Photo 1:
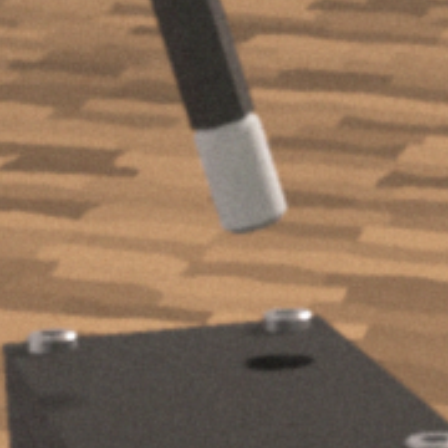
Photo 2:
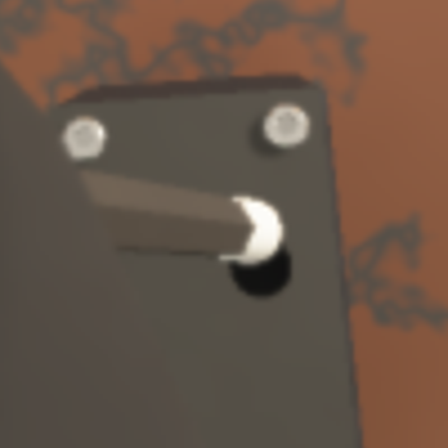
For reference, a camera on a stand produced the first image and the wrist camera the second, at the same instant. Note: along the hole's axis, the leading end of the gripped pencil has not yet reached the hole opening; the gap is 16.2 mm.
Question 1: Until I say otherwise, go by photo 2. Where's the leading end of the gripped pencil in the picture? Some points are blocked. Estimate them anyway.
(252, 231)
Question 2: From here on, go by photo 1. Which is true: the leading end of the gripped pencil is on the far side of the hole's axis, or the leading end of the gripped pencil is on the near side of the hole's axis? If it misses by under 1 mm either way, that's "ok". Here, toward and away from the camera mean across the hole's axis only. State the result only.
far side
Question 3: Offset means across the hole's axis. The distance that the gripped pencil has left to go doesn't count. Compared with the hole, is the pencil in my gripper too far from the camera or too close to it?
It's too far from the camera.
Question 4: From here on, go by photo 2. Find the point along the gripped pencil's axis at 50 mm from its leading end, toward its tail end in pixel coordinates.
(138, 217)
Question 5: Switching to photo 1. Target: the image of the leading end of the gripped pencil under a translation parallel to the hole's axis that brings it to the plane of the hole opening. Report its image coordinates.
(262, 356)
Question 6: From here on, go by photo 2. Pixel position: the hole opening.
(260, 266)
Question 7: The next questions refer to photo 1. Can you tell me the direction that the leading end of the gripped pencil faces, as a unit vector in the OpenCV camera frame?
[0.29, 0.93, 0.25]
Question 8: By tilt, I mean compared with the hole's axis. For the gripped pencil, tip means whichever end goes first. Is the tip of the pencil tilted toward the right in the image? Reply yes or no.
yes
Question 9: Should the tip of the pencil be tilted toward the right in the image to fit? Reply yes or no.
no
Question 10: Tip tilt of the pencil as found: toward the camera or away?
As found, the tip is tilted 3.7° away from the camera.
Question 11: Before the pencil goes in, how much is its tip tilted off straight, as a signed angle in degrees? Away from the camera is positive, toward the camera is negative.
+3.7°
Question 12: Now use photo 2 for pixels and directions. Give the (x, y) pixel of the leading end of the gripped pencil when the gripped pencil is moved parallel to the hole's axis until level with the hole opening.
(251, 237)
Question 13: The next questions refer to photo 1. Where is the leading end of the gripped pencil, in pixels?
(256, 224)
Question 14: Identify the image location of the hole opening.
(277, 362)
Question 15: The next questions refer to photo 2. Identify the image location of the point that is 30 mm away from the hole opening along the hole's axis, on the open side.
(263, 257)
